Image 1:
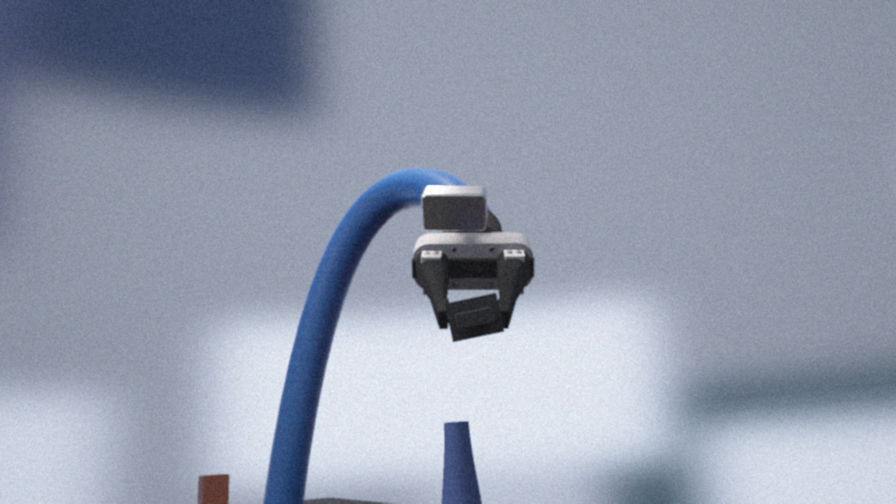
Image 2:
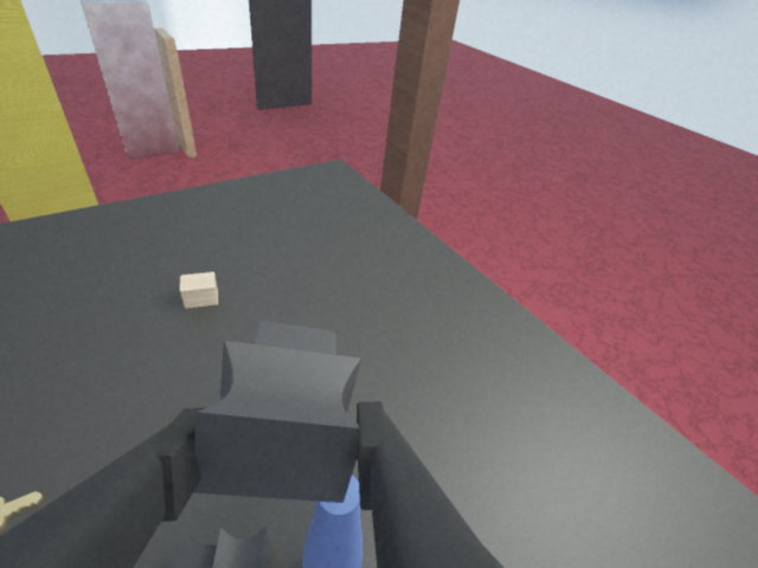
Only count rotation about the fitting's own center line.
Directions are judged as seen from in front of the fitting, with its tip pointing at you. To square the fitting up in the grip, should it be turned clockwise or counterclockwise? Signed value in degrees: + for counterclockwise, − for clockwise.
-11

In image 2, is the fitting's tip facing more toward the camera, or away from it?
away

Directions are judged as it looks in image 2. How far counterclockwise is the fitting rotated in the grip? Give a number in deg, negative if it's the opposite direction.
-11

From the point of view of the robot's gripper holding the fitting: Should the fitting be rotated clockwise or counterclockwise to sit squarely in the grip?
counterclockwise
